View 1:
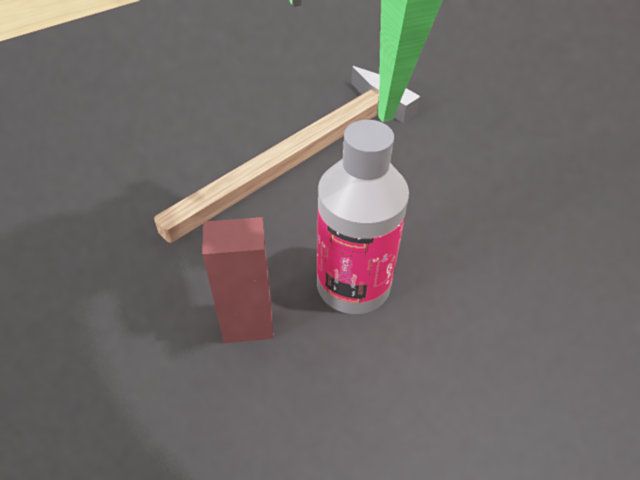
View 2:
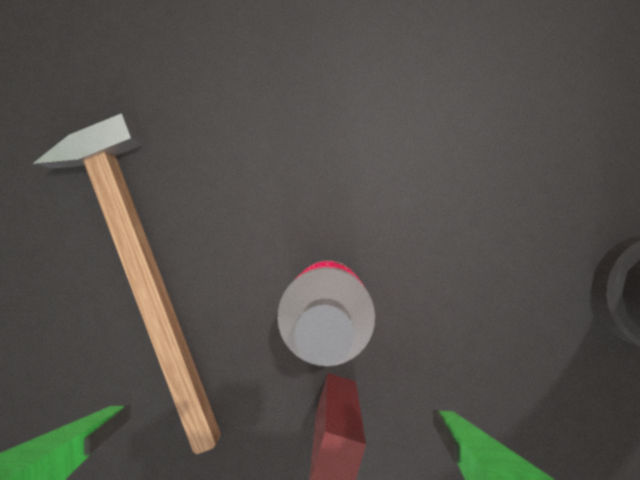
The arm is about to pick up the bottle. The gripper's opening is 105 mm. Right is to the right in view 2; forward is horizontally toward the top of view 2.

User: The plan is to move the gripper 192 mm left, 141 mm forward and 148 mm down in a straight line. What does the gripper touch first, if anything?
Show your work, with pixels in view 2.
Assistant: Path of the gripper's tip: [279, 414] to [53, 134]
Height above the table: 188 mm to 40 mm
Nothing is in the way.
Answer: Nothing
